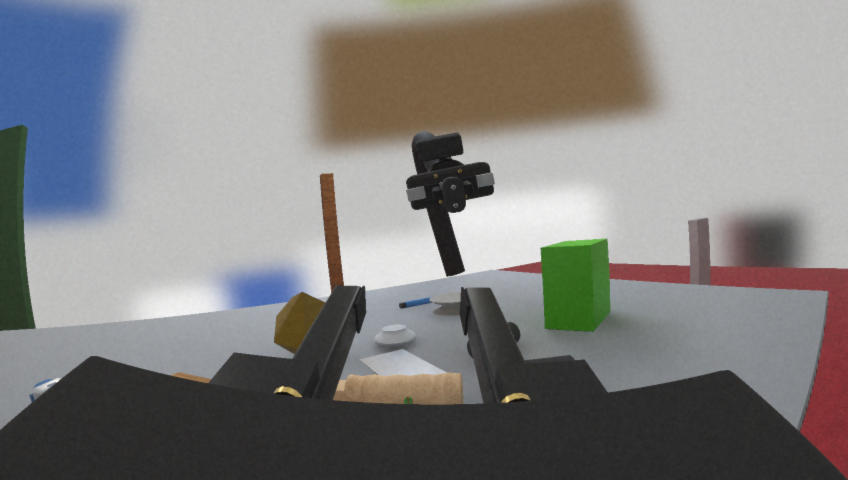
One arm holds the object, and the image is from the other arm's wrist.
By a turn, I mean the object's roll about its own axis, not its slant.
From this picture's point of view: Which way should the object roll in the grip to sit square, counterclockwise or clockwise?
counterclockwise
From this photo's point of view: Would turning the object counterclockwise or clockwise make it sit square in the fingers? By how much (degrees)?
counterclockwise, 5 degrees
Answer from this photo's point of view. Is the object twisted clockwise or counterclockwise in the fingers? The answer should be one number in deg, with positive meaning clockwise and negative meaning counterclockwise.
5
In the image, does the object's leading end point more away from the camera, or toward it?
toward
